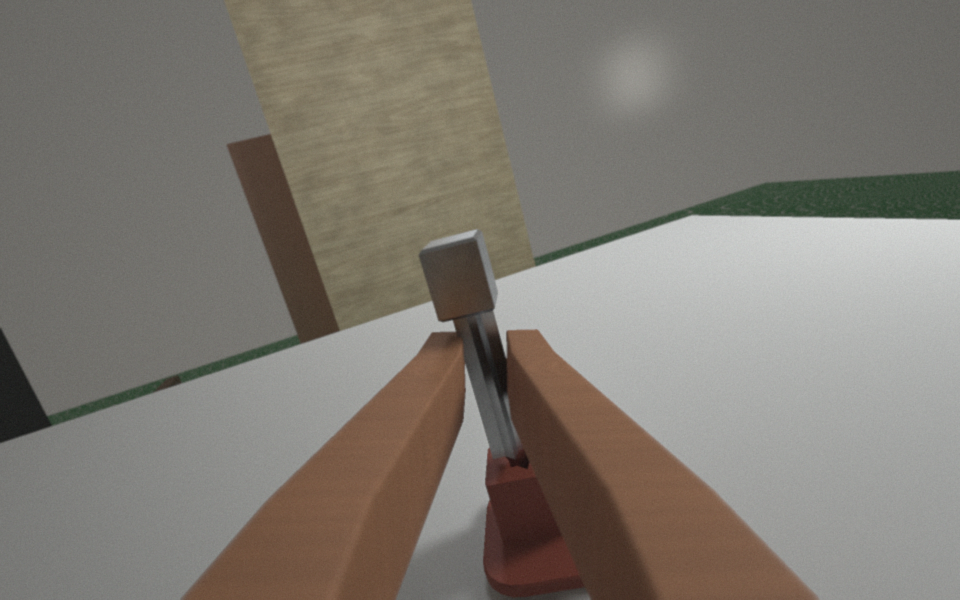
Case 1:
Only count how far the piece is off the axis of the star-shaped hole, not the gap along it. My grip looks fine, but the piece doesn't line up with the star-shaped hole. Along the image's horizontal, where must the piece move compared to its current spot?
To the right of it.
